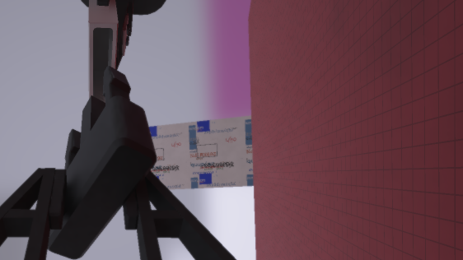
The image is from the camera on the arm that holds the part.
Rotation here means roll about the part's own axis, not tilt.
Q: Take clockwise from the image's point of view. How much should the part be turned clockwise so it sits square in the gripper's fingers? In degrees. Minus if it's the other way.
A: -28

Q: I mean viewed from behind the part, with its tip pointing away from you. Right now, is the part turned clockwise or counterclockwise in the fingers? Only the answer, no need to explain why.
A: Clockwise

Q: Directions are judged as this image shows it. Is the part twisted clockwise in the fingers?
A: Yes
